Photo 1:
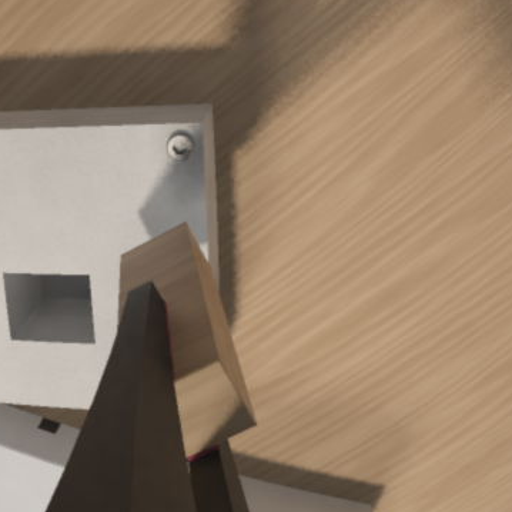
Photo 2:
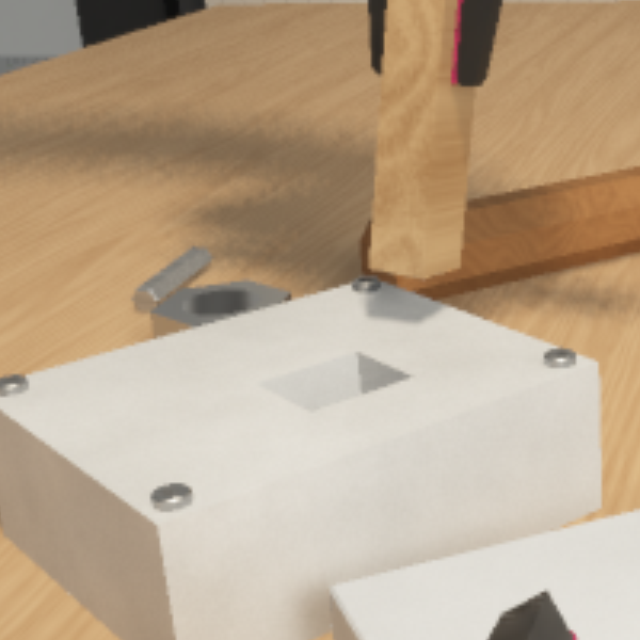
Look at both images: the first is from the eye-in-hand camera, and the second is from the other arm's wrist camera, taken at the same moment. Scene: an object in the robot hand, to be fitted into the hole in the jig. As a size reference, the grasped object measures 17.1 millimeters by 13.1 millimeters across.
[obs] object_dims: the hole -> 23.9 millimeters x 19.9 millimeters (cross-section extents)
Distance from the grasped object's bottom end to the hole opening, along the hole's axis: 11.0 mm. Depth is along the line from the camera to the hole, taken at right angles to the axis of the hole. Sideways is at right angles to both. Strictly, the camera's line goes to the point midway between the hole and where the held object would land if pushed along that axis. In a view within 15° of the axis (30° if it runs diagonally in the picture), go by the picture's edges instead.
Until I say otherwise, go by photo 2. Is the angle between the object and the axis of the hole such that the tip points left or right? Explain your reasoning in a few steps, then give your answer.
Tip at (415, 269)
50 mm back along its center line: (433, 32)
If it were straight, that would be at (397, 33)
The difference has a component of 36.7 px right
At about 4.89 px/mm, that's 36.7 / 4.89 = 7.5 mm
Its back end leans asin(7.5 / 50) = 9° that way, so its tip points left
Answer: left
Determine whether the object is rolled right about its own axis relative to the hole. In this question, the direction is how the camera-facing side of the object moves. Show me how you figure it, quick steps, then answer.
Across its tip, its midline runs from (388, 264) to (441, 274)
Matched to the hole, that would run from (397, 262) to (433, 275)
So it's rolled about 25° right
Answer: yes
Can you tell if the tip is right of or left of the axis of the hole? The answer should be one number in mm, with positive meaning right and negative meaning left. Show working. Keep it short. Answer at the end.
Tip at (415, 269), hole at (335, 380)
Gap along the axis ≈ 11.0 mm
Pushed straight in, it lands at (418, 316)
Its miss has a component of 88.7 px right
Scale that way ≈ 4.84 px/mm
Offset = 88.7 / 4.84 = 18.3 mm
Answer: +18.3
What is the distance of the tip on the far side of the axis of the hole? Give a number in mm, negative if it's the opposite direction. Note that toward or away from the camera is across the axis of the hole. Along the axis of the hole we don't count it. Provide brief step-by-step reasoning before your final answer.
Photo 2: tip at (415, 269), hole at (335, 380)
Photo 1: tip at (166, 261), hole at (48, 308)
Let g be the gap along the axis, d the offset away from photo 2's camera, and s the offset to the right in photo 2
s ≈ 18.3 mm
In photo 2 it looks 22.3 mm out along the axis: 0.93 g + 0.37 d - 0.01 s = 22.3
In photo 1 it looks -24.7 mm out along the axis: 0.49 g - 0.87 d - 0.06 s = -24.7
Solving: g = 10.9 mm, d = 33.3 mm
Answer: +33.3
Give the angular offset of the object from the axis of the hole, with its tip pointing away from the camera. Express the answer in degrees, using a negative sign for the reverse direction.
-6
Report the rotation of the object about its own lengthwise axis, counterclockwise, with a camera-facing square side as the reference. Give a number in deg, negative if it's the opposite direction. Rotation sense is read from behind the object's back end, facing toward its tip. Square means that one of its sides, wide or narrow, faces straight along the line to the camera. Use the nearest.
-28
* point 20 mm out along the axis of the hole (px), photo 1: (25, 341)
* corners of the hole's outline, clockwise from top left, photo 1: (2, 272), (89, 274), (95, 344), (10, 340)
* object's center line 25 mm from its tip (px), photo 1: (171, 303)
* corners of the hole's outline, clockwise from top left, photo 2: (255, 383), (357, 351), (414, 376), (310, 412)
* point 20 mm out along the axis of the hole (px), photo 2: (325, 283)
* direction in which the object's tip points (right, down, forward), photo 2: [-0.10, 0.96, 0.27]
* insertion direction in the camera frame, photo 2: [0.04, 0.92, 0.38]
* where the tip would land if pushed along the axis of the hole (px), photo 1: (172, 246)
